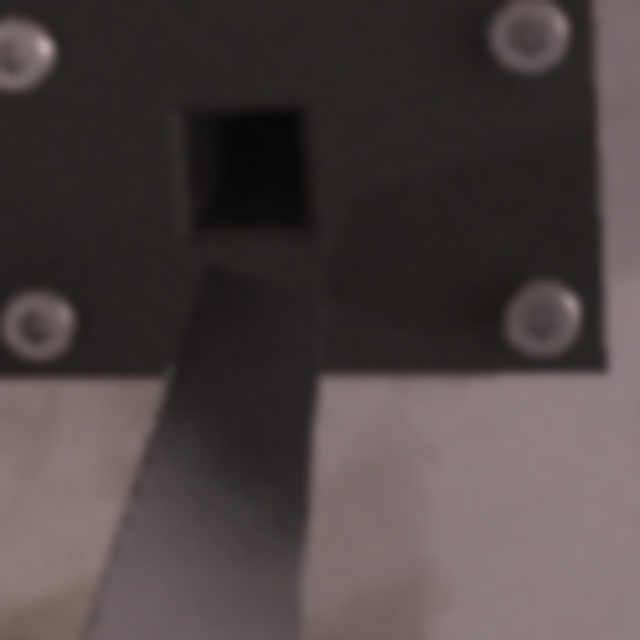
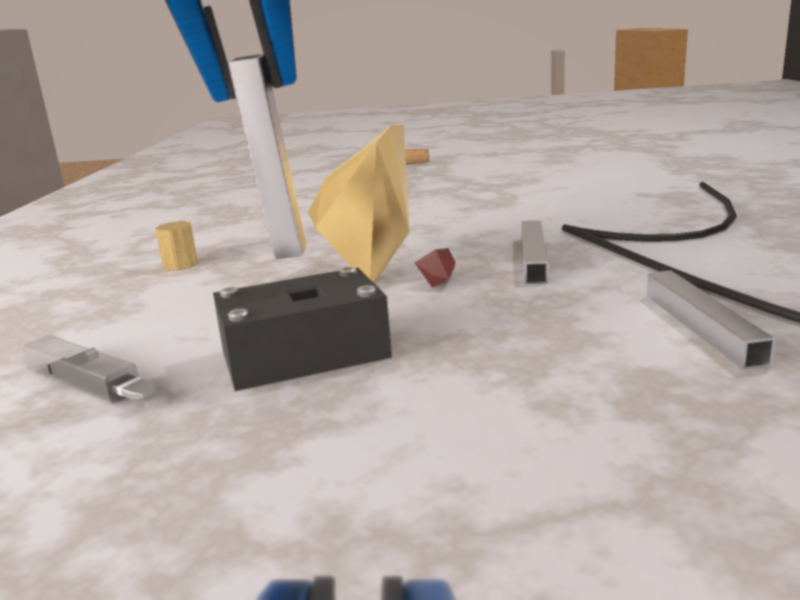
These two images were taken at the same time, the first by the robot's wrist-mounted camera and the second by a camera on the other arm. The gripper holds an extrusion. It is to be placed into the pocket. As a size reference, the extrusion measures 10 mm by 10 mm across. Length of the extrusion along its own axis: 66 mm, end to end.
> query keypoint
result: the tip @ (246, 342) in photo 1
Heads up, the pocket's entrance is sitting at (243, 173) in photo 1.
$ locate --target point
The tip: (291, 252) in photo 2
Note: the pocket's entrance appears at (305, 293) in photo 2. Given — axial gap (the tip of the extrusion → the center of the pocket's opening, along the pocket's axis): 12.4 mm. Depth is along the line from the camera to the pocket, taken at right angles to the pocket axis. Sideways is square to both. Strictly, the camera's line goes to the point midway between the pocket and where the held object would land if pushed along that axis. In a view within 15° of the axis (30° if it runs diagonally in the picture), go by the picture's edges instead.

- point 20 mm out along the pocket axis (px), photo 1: (200, 245)

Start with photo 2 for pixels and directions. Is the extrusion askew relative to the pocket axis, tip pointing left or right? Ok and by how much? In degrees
right, 5.0°

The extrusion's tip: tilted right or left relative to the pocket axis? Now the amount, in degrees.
right, 5.0°
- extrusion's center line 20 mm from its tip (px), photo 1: (228, 427)

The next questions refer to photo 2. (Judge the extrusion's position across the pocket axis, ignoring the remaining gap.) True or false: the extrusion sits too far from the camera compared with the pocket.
True

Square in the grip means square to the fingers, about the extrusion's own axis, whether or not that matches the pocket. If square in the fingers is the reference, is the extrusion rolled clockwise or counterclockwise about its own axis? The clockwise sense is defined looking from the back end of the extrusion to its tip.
clockwise
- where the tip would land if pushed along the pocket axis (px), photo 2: (295, 285)

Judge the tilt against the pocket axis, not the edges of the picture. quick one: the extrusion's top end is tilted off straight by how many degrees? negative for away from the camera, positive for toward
+4.9°
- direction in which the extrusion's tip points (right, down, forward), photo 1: [0.05, -0.08, 1.00]
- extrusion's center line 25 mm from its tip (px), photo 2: (275, 184)

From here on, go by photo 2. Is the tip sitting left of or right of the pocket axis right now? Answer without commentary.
left

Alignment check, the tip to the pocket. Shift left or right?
right
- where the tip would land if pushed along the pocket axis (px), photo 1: (268, 290)

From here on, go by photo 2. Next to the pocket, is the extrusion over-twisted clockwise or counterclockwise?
clockwise

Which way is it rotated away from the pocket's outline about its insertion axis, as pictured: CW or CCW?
CW
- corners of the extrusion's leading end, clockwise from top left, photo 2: (280, 248), (307, 245), (302, 256), (274, 259)
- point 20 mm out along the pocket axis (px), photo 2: (298, 237)

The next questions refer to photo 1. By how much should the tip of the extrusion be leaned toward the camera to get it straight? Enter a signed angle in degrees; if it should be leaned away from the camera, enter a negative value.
6.3°

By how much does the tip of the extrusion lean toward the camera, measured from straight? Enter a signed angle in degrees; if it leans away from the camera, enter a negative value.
-6.3°
